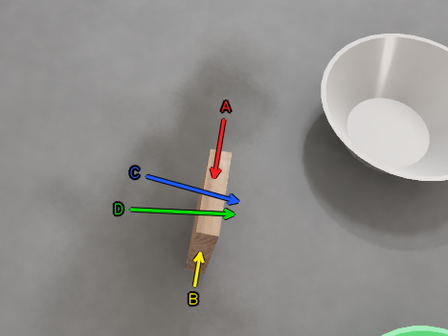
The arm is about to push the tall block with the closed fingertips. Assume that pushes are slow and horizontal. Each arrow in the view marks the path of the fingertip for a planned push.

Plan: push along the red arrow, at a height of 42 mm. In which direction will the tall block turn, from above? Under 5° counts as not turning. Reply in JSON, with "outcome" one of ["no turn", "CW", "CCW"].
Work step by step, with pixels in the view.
The push goes from (223, 120) to (214, 177).
In the view, it goes mostly down.
The center of mass is at (207, 214). Projected to the push's height, it's at (208, 209).
The push's line passes through the center of mass.
Pushing down, through the center of mass, slides it with almost no turn.
Answer: {"outcome": "no turn"}
